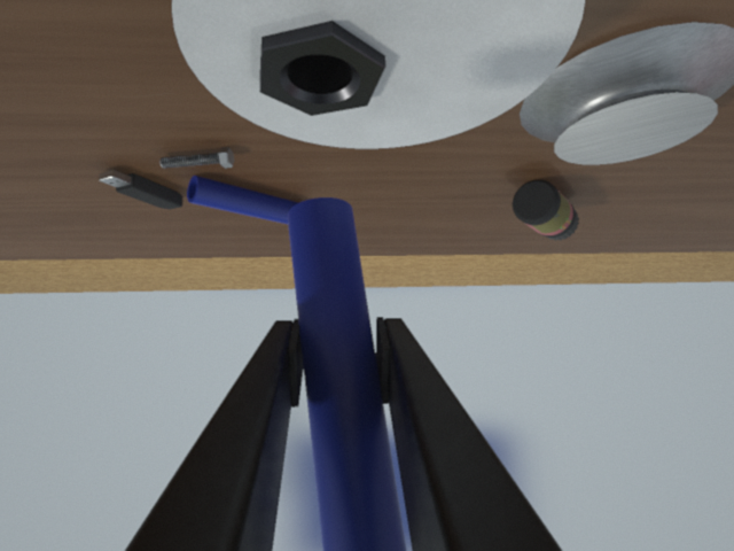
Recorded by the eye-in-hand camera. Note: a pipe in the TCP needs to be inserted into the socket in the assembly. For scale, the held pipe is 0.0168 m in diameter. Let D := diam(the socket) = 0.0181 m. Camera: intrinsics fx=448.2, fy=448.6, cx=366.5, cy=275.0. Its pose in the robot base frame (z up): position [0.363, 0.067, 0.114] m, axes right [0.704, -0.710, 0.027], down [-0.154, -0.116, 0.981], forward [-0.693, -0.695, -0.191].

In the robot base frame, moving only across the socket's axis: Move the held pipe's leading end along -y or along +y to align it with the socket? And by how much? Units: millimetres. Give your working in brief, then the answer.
Move right ≈ 0.3 mm, along [0.63, -0.78, 0.00]
Move to the far side ≈ 0.5 mm, along [-0.78, -0.63, 0.00]
y: 0.3 × -0.78 + 0.5 × -0.63 = -0.5 mm
So: 0.5 mm -y
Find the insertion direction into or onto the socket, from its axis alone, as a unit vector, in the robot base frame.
[0.00, 0.00, -1.00]
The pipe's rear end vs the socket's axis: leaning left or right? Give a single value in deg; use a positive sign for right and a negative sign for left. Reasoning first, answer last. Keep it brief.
Tip at x=320, y=213
50 mm back along its center line: x=346, y=415
If it were straight, that would be at x=321, y=416
The difference has a component of 24.5 px right
At about 4.38 px/mm, that's 24.5 / 4.38 = 5.6 mm
Its rear end leans asin(5.6 / 50) = 6° that way, so its tip points left
So: +6
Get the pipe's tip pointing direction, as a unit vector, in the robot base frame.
[-0.18, 0.00, -0.98]
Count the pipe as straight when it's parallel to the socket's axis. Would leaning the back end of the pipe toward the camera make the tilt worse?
Yes
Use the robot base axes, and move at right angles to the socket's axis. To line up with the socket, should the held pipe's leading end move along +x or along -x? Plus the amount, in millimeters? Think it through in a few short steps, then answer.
Move right ≈ 0.3 mm, along [0.63, -0.78, 0.00]
Move to the far side ≈ 0.5 mm, along [-0.78, -0.63, 0.00]
x: 0.3 × 0.63 + 0.5 × -0.78 = -0.2 mm
So: 0.2 mm -x
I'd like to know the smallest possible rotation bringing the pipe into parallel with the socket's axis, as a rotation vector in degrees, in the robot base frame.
[0, -10, 0]
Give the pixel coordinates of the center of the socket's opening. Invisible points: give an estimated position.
x=320, y=81
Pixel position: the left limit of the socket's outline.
x=287, y=80
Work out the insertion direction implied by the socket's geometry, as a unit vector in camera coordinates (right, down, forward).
[-0.03, -0.98, 0.19]
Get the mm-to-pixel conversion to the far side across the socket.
2.2
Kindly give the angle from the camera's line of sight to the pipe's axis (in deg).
63
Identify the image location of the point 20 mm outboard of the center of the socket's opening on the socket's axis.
x=320, y=148
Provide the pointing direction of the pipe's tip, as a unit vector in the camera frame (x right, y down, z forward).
[-0.15, -0.94, 0.32]
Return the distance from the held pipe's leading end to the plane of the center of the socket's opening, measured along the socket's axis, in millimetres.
38.2
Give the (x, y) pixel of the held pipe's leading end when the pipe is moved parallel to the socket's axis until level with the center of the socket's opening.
x=319, y=80
